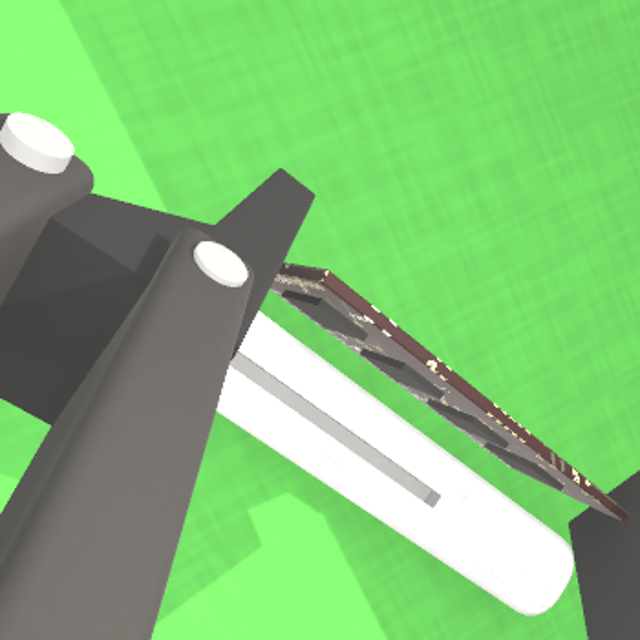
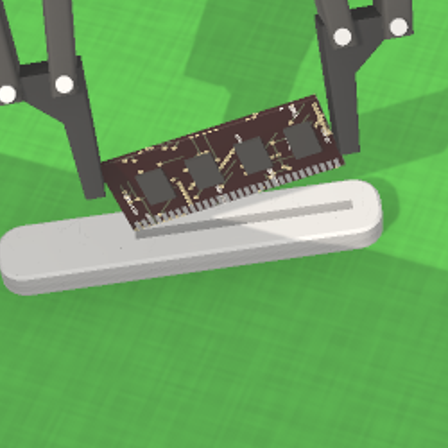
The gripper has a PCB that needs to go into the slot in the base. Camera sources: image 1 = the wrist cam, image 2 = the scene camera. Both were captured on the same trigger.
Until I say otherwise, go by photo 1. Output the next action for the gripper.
Tilt the PCB's tail end 9° to the left and 8° toward the top of the picture, pivoting on its leading end. Roll it 3° clockwise, as seen from its tail end. Shift the PCB 7.4 mm to the left and 8.8 mm toward the bottom of the picture. Then guide it straight in.
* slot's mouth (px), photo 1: [317, 416]
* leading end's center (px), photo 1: [396, 377]
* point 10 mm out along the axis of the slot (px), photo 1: [329, 422]
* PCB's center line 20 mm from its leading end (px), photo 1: [462, 403]
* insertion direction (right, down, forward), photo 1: [-0.40, -0.08, 0.91]
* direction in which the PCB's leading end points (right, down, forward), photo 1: [-0.53, -0.21, 0.82]
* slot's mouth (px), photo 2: [244, 219]
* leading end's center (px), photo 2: [239, 196]
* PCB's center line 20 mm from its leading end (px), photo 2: [217, 154]
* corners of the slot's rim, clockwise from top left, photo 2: [134, 230], [351, 199], [353, 208], [135, 239]
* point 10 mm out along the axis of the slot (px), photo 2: [241, 198]
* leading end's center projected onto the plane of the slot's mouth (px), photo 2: [246, 251]
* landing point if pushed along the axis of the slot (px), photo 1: [353, 370]
